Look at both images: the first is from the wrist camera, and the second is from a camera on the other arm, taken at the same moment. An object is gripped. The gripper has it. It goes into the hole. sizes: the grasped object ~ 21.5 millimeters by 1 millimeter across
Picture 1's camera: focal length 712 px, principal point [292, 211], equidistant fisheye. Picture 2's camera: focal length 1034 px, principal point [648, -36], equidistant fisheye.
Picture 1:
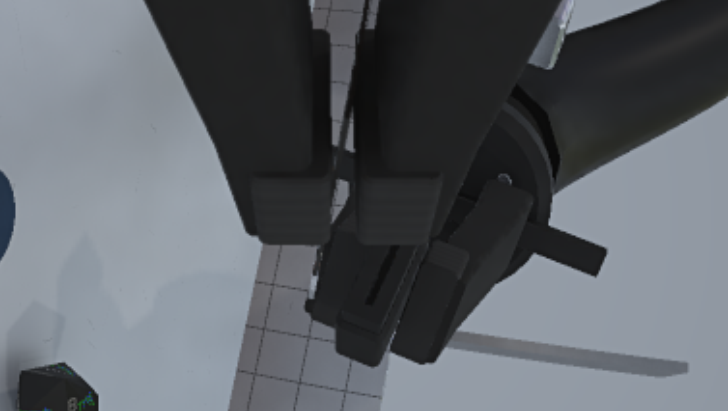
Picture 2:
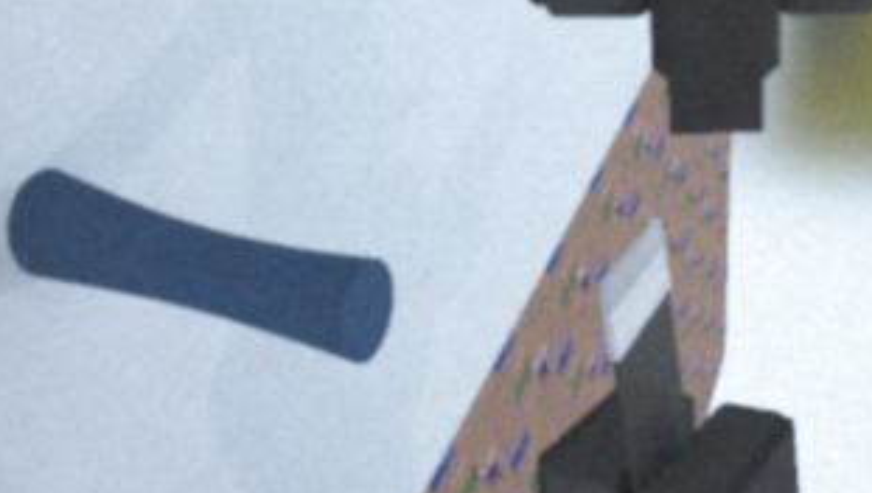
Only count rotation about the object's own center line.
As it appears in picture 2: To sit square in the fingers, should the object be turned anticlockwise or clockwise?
Clockwise

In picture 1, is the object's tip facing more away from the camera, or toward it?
Away

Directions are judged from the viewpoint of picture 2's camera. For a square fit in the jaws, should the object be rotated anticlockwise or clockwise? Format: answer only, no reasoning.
Clockwise
